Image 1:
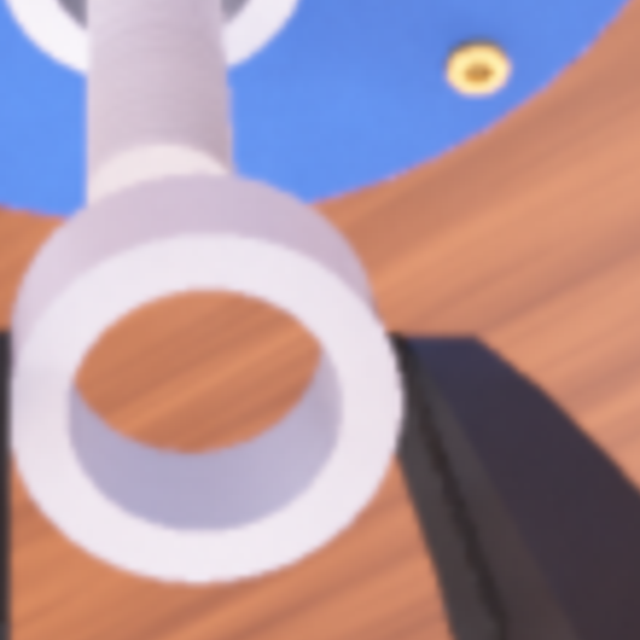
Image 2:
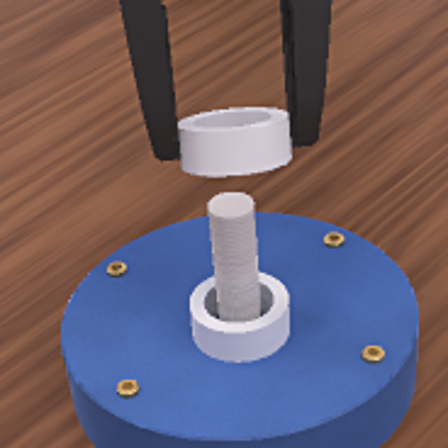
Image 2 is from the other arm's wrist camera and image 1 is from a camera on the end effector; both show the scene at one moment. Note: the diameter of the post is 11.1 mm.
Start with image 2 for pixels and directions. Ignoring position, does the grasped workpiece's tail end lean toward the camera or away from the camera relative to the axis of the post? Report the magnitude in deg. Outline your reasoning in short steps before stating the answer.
Leading end at (236, 163)
10 mm back along its center line: (232, 119)
If it were straight, that would be at (233, 124)
The difference has a component of 7.0 px away from the camera
At about 2.23 px/mm, that's 7.0 / 2.23 = 3.1 mm
Its tail end leans asin(3.1 / 10) = 18° that way, so its leading end points toward the camera
Answer: away, 18 deg

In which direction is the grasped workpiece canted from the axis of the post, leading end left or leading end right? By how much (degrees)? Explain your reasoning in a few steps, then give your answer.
Leading end at (236, 163)
10 mm back along its center line: (232, 119)
If it were straight, that would be at (233, 124)
The difference has a component of 0.5 px left
At about 4.42 px/mm, that's 0.5 / 4.42 = 0.1 mm
Its tail end leans asin(0.1 / 10) = 1° that way, so its leading end points right
Answer: right, 1 deg

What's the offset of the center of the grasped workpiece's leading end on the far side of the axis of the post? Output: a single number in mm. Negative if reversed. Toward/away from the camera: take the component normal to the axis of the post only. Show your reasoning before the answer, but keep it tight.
Image 2: leading end at (236, 163), post at (230, 204)
Image 1: leading end at (193, 339), post at (161, 202)
Let g be the gap along the axis, d the offset away from image 2's camera, and s the offset to the right in image 2
s ≈ 2.1 mm
In image 2 it looks 9.3 mm out along the axis: 0.83 g + 0.55 d = 9.3
In image 1 it looks 9.6 mm out along the axis: 0.68 g - 0.73 d + 0.12 s = 9.6
Solving: g = 12.2 mm, d = -1.5 mm
Answer: -1.5
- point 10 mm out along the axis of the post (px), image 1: (165, 299)
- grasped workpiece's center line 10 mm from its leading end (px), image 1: (204, 412)
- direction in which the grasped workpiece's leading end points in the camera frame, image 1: [-0.01, -0.33, 0.94]
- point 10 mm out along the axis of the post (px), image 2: (227, 168)
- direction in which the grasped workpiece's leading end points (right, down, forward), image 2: [0.09, 0.91, 0.40]
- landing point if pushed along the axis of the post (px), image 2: (240, 207)
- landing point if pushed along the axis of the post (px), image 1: (187, 219)
